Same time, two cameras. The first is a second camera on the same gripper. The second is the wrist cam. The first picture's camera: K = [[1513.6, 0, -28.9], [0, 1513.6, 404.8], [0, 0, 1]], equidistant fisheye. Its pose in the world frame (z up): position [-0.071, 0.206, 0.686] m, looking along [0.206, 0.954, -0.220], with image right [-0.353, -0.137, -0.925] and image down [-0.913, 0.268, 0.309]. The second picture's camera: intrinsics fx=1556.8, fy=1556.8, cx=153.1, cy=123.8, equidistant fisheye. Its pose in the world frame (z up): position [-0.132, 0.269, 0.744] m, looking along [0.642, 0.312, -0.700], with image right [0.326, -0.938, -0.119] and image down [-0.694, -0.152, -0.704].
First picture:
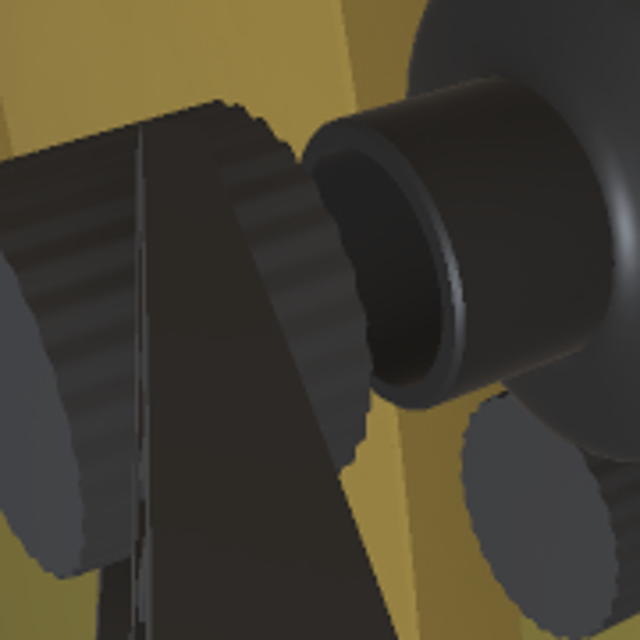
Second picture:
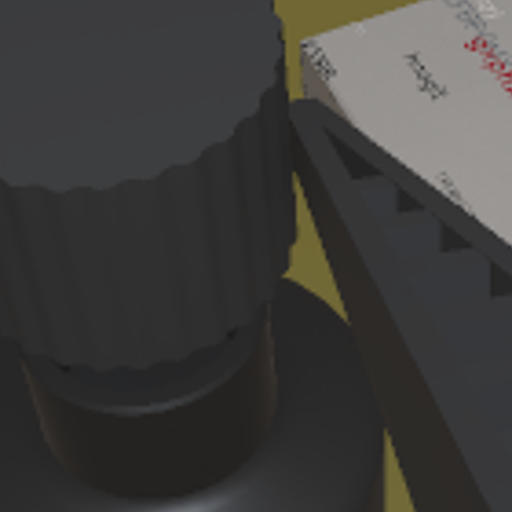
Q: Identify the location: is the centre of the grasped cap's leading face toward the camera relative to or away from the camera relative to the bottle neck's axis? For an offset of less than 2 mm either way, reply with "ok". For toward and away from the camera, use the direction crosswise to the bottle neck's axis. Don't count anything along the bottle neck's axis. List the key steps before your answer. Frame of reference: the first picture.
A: The first picture: leading end at x=262, y=292, bottle neck at x=369, y=268
The second picture: leading end at x=127, y=232, bottle neck at x=138, y=305
Let g be the gap along the axis, d the offset away from the first picture's camera, and s the offset downward in the first picture
s ≈ -0.9 mm
In the first picture it looks 8.9 mm out along the axis: 0.88 g + 0.48 d = 8.9
In the second picture it looks 0.4 mm across the axis (right is positive): -0.75 d - 0.66 s = 0.4
Solving: g = 10.0 mm, d = 0.3 mm
Final answer: ok
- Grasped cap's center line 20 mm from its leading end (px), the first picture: x=36, y=368
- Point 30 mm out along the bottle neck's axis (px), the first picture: x=39, y=377
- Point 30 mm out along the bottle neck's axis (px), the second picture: x=93, y=84
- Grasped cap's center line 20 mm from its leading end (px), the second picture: x=98, y=78
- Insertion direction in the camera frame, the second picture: [0.12, 0.70, 0.70]
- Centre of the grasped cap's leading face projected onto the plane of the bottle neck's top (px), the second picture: x=141, y=298
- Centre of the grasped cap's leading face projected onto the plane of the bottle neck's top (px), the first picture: x=365, y=258
